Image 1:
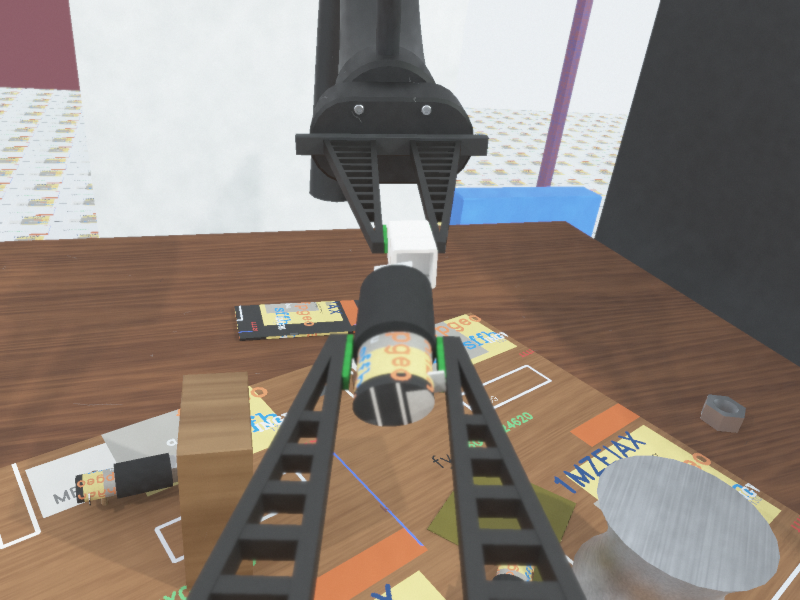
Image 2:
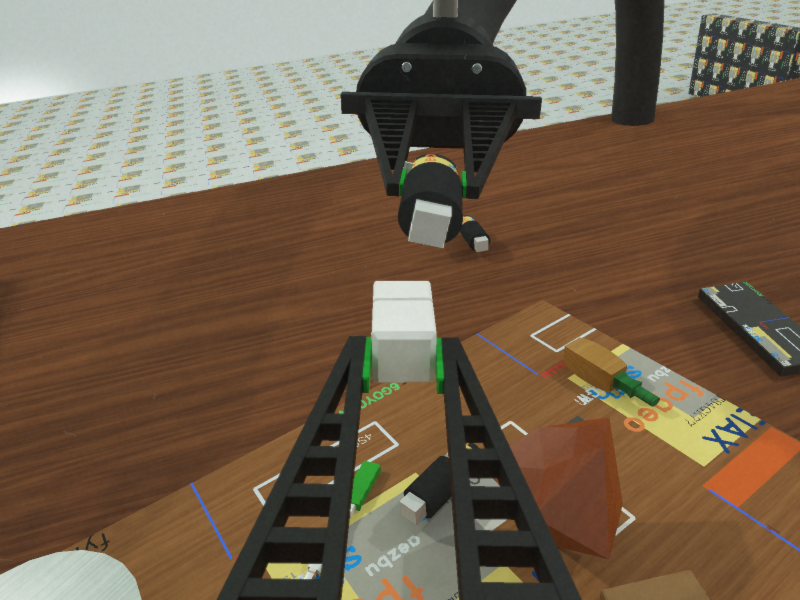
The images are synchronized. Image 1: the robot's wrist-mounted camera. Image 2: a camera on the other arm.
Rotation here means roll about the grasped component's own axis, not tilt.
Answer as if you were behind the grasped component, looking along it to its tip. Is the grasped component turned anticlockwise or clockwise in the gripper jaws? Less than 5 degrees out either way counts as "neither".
Anticlockwise
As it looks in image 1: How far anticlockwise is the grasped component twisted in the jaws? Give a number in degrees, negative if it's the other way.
10.4
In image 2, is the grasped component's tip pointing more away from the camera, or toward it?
Toward
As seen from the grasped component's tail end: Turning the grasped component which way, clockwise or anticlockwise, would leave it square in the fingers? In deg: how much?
Clockwise, 10.4 degrees
